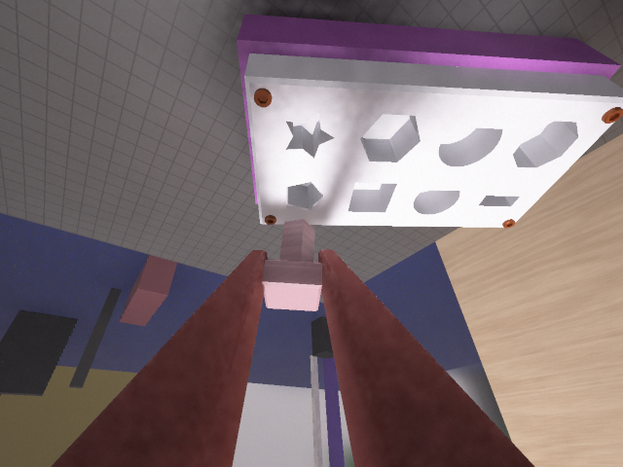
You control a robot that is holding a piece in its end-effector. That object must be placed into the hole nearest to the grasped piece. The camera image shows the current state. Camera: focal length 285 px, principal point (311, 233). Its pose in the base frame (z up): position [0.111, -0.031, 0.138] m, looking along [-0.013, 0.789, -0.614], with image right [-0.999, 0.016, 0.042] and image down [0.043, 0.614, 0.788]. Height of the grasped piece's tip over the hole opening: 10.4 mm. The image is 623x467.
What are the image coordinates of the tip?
(298, 228)

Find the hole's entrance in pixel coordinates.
(303, 196)

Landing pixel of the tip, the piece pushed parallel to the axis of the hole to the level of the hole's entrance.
(298, 212)

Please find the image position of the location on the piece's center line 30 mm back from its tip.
(292, 288)

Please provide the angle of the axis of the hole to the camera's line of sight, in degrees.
45°

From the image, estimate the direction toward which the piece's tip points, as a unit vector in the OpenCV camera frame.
[0.04, -0.78, 0.62]

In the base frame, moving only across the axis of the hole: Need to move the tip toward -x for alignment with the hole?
yes

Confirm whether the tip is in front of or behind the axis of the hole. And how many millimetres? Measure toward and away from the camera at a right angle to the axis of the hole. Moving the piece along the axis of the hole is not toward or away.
behind, 10.0 mm

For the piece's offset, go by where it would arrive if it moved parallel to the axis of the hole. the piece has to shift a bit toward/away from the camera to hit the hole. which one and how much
toward, 10.0 mm

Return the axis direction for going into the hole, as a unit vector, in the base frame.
[0.00, 0.00, -1.00]

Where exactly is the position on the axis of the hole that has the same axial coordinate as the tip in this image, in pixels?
(304, 214)

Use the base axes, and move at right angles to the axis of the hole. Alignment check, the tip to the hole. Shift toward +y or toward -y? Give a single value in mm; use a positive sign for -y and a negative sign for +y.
9.9

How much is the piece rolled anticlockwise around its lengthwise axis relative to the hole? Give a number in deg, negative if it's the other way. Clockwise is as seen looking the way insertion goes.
1

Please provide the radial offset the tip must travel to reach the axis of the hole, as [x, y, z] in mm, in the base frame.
[-3.1, -9.9, 0.0]

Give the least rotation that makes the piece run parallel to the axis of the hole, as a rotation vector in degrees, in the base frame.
[-1, -5, 0]

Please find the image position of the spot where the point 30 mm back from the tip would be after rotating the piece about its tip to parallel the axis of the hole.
(299, 288)

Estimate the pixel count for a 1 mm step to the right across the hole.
2.2
